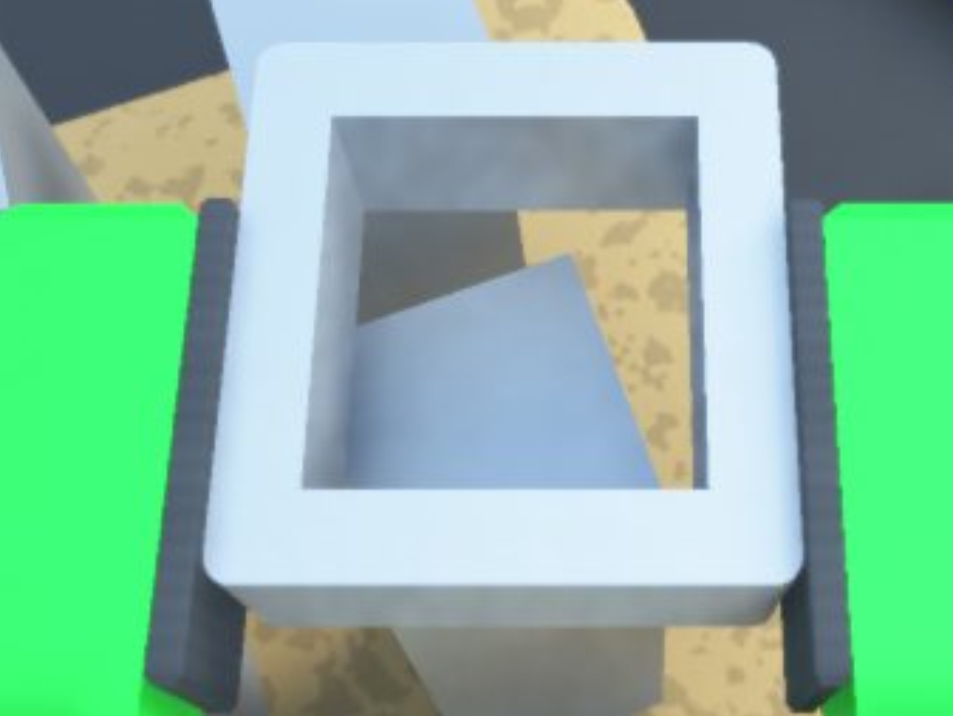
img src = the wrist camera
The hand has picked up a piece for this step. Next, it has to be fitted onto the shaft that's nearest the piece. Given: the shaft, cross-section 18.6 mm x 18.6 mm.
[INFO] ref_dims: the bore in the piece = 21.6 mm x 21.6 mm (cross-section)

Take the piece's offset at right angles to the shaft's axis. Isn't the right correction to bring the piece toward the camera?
Yes

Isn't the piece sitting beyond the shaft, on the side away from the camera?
Yes

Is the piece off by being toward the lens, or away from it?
Away from the lens, 2 mm.

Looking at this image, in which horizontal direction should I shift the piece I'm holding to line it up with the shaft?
To the left.

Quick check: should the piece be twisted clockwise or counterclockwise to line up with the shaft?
counterclockwise

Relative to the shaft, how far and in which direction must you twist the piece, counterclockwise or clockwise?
Twist it 20.2° counterclockwise.

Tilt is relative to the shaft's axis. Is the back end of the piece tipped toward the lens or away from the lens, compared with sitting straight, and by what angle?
Toward the lens, 4.5°

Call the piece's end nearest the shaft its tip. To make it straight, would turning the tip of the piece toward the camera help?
Yes

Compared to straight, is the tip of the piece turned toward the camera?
No
